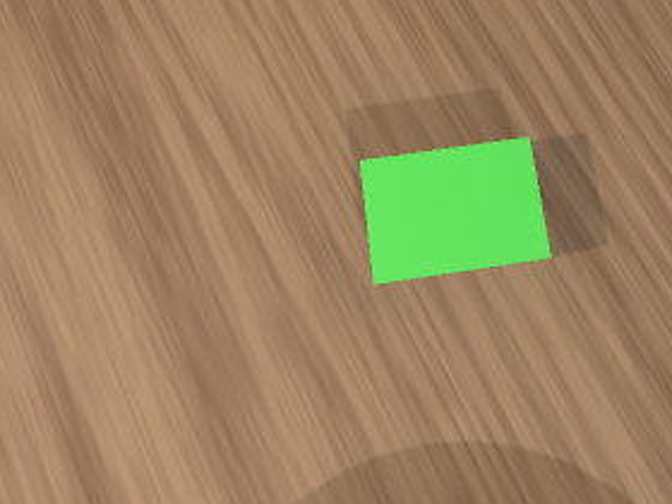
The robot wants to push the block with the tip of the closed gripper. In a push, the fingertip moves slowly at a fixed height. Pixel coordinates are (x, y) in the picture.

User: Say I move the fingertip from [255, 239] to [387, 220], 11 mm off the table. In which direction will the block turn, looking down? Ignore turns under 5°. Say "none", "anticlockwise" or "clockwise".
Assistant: none
